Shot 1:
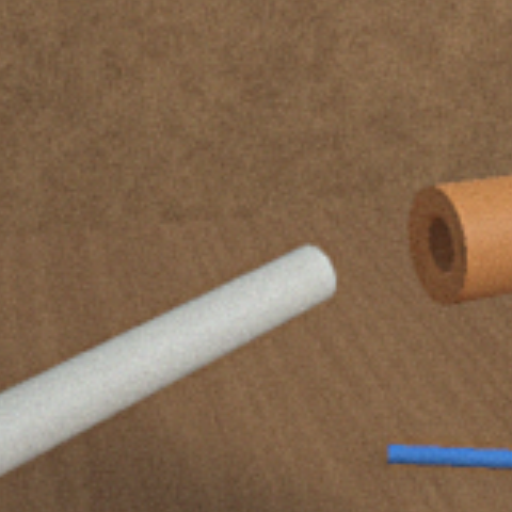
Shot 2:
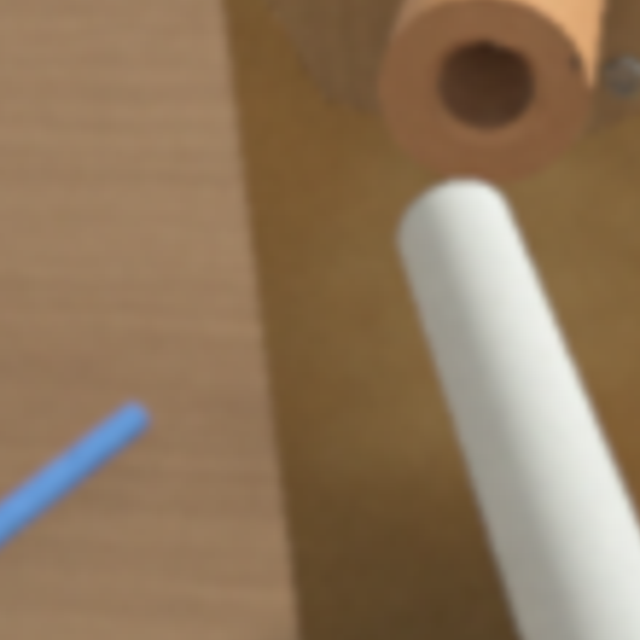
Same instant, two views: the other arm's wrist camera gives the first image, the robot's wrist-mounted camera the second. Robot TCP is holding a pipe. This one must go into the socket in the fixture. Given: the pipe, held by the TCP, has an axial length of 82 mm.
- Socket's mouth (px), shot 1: (436,245)
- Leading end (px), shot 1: (315,272)
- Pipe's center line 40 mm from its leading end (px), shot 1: (64,401)
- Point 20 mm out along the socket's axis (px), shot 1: (313,264)
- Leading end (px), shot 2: (453,229)
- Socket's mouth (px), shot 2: (484,91)
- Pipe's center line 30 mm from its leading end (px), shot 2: (562,528)
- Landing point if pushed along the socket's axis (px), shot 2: (483,105)
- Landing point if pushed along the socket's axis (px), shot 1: (435,253)
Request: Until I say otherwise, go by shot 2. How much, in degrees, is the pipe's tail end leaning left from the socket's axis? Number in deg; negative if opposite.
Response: -21
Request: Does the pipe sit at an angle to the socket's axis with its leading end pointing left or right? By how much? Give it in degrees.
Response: Left, 21°
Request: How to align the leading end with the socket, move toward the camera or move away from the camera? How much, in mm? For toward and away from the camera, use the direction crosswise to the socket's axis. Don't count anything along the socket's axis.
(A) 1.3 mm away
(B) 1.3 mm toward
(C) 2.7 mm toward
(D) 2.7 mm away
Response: B
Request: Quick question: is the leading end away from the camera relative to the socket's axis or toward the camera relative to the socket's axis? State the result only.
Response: Away
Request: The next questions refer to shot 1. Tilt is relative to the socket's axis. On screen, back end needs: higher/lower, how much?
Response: Higher, 15°
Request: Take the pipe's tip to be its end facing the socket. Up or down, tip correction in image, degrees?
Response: Down 15°
